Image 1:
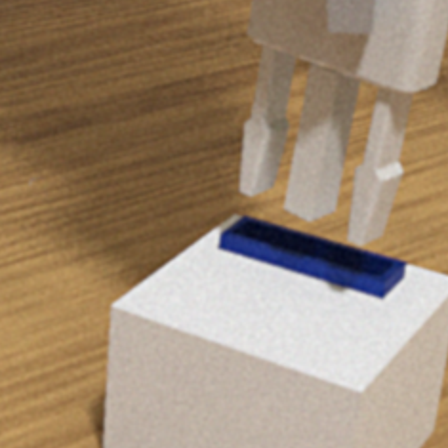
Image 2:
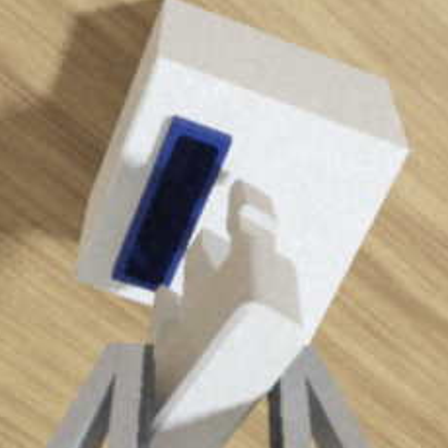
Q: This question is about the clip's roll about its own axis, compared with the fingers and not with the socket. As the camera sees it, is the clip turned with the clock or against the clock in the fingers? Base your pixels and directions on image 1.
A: with

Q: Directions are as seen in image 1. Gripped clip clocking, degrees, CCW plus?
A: -31.9°

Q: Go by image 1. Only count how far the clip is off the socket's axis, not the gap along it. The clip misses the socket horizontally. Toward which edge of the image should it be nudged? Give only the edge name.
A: right

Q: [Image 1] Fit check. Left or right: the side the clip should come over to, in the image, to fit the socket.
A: Right

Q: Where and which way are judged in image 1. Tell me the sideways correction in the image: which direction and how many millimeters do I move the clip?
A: Right, 1.2 mm

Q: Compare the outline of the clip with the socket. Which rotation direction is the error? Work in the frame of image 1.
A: Clockwise

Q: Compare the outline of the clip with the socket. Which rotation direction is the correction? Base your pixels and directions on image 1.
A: Counterclockwise

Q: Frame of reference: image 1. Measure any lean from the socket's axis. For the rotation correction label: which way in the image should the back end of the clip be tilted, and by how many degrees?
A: Left, 3.3°

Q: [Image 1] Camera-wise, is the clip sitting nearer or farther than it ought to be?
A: nearer

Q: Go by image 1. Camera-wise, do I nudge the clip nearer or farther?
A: farther
